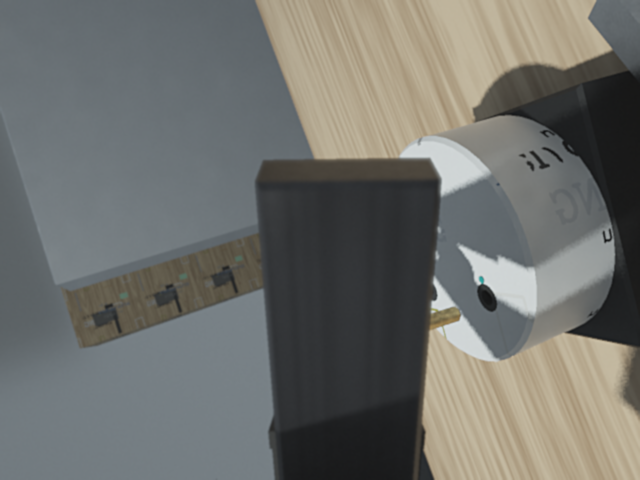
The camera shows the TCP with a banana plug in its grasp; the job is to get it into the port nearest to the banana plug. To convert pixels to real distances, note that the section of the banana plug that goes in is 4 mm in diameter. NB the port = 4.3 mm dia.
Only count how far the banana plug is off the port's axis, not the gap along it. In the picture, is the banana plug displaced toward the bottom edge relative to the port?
Yes

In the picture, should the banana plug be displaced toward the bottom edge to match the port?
No

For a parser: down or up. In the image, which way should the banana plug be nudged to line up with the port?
up

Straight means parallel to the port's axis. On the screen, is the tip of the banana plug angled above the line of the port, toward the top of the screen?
No

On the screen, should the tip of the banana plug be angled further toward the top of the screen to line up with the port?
Yes

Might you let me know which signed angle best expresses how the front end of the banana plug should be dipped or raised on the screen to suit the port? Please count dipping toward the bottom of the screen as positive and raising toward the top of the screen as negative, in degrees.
-4°
